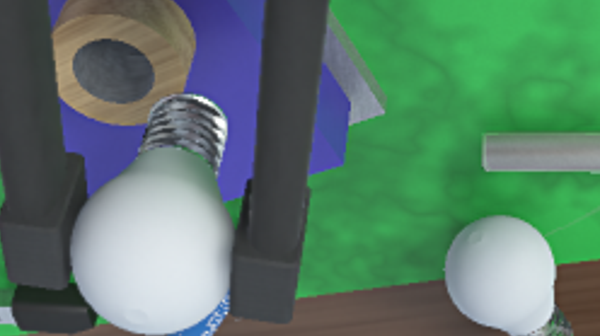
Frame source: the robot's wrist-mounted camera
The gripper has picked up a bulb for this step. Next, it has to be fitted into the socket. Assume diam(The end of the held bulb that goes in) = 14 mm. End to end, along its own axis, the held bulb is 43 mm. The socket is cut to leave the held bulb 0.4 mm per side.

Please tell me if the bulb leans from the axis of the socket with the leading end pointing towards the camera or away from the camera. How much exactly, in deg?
0 degrees
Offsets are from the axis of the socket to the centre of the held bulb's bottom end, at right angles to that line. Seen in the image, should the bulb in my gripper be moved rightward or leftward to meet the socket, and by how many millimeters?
Leftward, 15.1 mm
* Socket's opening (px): [113, 72]
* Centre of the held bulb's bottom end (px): [189, 120]
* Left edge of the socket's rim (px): [73, 59]
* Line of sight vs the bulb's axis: 44 degrees
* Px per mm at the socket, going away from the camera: 4.2
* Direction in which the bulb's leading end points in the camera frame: [0.20, -0.80, 0.56]
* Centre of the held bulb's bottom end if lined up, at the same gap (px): [104, 95]
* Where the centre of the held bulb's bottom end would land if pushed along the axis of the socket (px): [196, 96]
